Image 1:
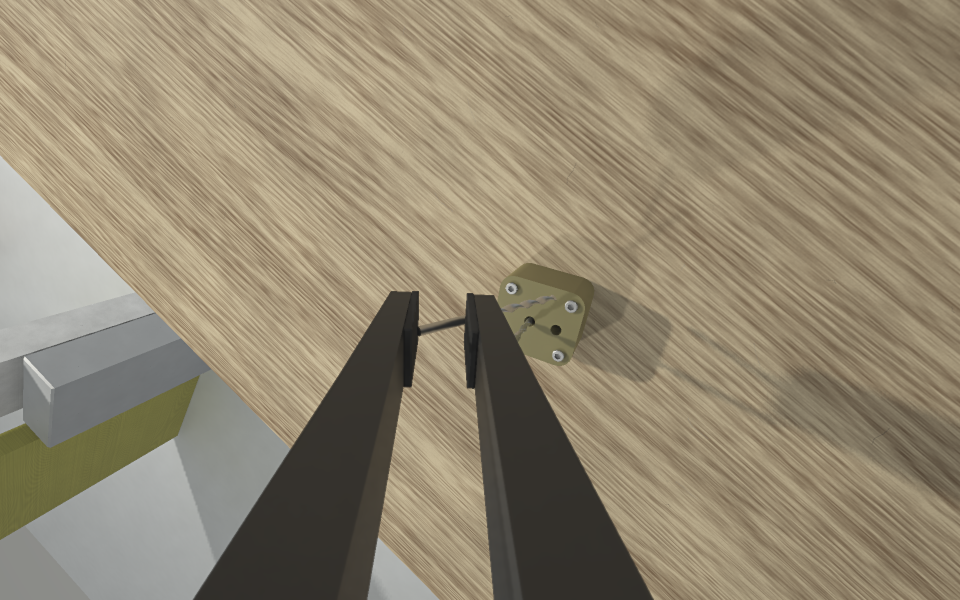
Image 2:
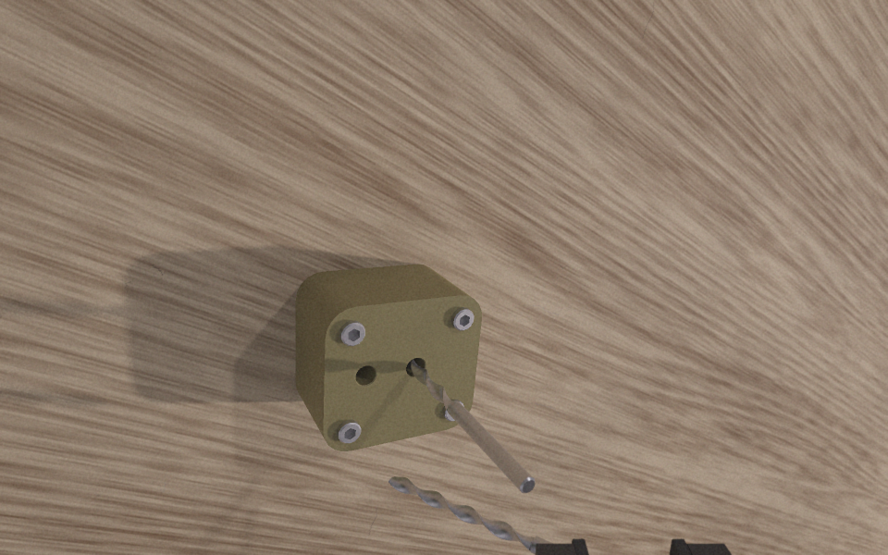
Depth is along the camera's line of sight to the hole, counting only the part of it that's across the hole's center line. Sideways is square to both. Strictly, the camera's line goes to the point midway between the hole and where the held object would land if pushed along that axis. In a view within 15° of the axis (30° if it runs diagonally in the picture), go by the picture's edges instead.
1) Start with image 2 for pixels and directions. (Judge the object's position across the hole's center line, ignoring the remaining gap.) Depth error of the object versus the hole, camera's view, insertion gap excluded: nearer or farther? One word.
farther

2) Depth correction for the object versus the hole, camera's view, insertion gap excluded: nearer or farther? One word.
nearer

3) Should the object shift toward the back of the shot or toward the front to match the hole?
Toward the front

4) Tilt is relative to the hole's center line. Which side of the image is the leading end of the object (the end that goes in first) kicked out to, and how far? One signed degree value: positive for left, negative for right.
26°

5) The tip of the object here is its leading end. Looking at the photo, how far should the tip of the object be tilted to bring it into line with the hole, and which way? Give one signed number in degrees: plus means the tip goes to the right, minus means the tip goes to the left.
26°
